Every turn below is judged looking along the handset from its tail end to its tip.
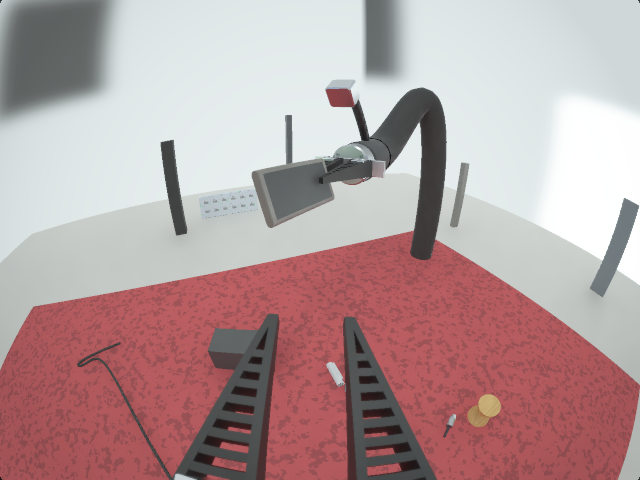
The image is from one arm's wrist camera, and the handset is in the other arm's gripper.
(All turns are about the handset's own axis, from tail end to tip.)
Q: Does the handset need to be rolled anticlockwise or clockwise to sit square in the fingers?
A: Anticlockwise
